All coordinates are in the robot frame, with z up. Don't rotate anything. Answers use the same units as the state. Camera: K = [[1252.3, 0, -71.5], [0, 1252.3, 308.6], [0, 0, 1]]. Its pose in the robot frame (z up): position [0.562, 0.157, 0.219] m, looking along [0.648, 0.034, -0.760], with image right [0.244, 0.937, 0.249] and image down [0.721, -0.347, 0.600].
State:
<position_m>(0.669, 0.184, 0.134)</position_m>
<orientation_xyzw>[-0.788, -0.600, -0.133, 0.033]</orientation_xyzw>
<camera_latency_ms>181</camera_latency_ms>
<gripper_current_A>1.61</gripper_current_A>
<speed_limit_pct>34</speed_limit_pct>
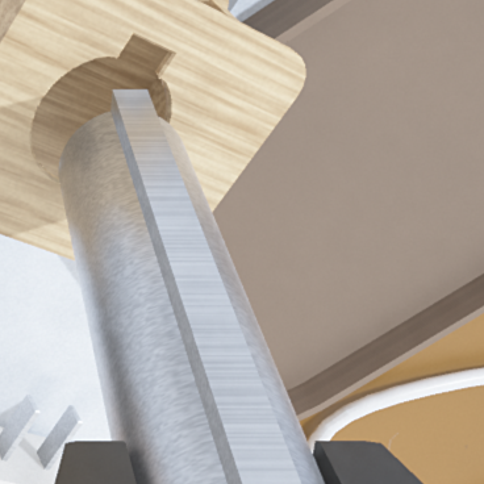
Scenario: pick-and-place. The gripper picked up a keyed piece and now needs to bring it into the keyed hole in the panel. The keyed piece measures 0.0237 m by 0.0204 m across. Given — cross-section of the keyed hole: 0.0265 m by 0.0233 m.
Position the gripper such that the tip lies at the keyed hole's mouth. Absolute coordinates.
(0.664, 0.184, 0.128)
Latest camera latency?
181 ms
